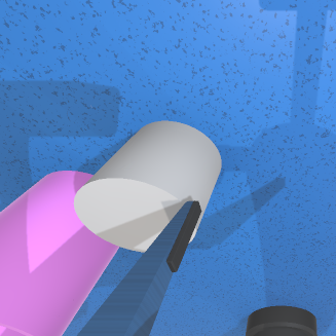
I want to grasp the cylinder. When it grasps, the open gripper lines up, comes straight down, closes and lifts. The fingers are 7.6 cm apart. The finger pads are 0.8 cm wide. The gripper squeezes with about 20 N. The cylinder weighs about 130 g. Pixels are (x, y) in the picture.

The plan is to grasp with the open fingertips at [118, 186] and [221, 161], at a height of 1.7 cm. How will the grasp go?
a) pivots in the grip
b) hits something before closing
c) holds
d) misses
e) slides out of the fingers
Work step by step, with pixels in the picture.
Way in: clear.
The fingers overlap it by 3.6 cm from their tips.
Width at the pads: 5.9 cm
Once gripped, the pads press on it head-on.
Weight: about 130 g
Center of mass: [160, 184], 0.1 cm horizontally from the middle of where it's gripped
The pads can hold that.
Answer: c
